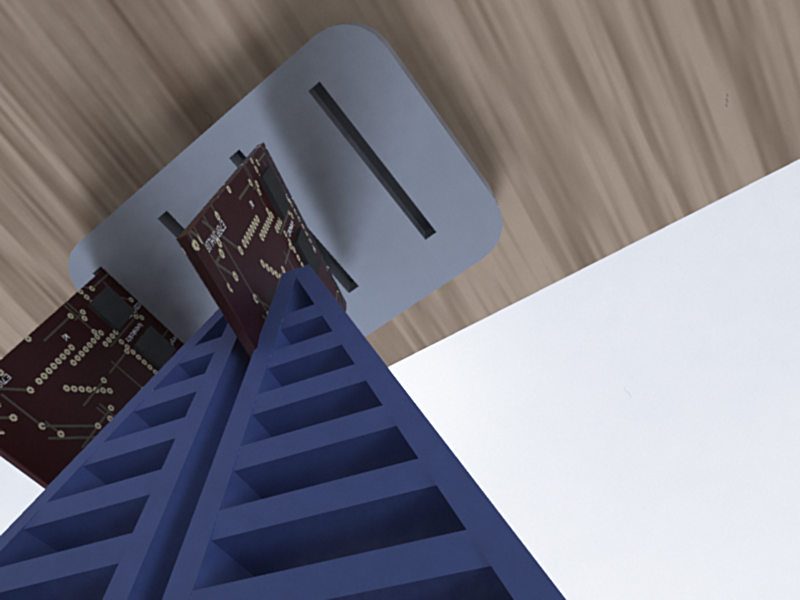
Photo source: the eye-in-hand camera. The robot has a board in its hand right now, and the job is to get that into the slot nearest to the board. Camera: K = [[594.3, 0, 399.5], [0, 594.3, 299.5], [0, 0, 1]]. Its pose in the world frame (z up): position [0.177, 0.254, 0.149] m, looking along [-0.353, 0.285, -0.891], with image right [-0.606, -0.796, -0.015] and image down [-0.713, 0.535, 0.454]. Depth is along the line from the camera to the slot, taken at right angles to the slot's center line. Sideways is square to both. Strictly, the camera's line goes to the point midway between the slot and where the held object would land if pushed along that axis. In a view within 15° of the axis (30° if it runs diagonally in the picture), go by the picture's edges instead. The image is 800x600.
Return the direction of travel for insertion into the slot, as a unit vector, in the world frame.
[0.00, 0.00, -1.00]
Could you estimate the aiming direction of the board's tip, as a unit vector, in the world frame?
[0.01, 0.09, -1.00]
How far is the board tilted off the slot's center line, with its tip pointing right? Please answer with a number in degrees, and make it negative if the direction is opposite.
-3
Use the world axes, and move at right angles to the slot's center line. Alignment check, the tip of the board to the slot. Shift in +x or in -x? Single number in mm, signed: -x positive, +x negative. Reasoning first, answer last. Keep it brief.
Move right ≈ -1.9 mm, along [-0.91, -0.42, 0.00]
Move away from the camera ≈ 3.3 mm, along [-0.42, 0.91, 0.00]
x: -1.9 × -0.91 + 3.3 × -0.42 = 0.3 mm
Final answer: -0.3
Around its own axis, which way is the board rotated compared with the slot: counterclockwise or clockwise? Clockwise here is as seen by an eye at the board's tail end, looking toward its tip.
clockwise
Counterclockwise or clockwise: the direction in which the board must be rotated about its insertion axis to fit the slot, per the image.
counterclockwise
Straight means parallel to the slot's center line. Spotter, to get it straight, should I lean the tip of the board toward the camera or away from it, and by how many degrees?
Toward the camera, 4°
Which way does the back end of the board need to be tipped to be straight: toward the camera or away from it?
The back end needs to be tipped away from the camera.
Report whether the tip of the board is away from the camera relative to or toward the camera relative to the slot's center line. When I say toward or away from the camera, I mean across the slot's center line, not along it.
toward
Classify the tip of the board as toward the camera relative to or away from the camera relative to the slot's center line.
toward
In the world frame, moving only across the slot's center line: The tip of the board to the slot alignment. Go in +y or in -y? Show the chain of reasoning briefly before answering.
Move right ≈ -1.9 mm, along [-0.91, -0.42, 0.00]
Move away from the camera ≈ 3.3 mm, along [-0.42, 0.91, 0.00]
y: -1.9 × -0.42 + 3.3 × 0.91 = 3.8 mm
Final answer: +y
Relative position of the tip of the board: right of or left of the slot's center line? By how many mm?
1.9 mm right
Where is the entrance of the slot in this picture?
(297,225)
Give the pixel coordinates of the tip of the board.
(304,228)
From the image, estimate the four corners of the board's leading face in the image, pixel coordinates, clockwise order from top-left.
(257,145), (264,142), (346,301), (340,304)
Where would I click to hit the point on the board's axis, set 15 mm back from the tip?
(298,251)
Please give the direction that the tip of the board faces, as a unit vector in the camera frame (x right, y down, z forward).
[-0.06, -0.42, 0.91]
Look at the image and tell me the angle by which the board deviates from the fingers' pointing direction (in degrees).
15
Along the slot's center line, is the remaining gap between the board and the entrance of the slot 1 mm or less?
no
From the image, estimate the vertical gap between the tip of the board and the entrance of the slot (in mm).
7.8
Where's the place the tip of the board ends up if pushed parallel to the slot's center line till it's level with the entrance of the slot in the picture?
(309,217)
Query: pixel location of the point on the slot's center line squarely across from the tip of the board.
(291,237)
